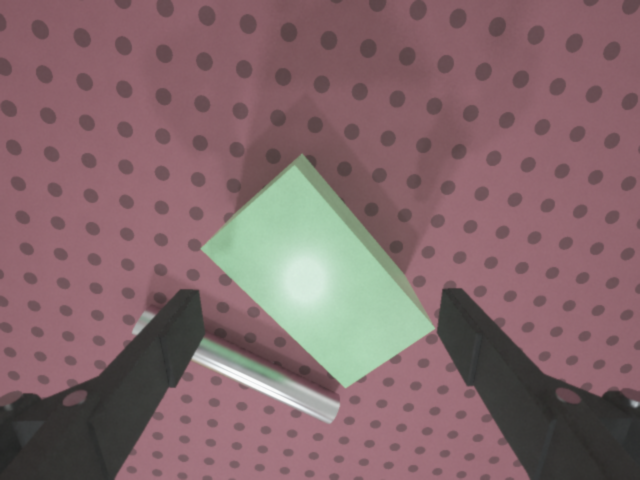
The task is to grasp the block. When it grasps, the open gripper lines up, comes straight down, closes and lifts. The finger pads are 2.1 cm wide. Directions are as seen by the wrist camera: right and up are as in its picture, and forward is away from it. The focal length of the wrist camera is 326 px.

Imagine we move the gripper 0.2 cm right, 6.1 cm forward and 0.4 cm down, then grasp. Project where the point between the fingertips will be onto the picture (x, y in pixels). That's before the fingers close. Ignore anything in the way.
(324, 295)

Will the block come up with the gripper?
No

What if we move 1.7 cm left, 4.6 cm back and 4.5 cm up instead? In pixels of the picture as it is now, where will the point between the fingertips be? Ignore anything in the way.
(258, 181)

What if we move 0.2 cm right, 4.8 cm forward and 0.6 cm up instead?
(324, 281)

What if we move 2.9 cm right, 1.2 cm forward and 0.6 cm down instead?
(386, 319)

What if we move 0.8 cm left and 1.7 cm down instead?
(300, 353)
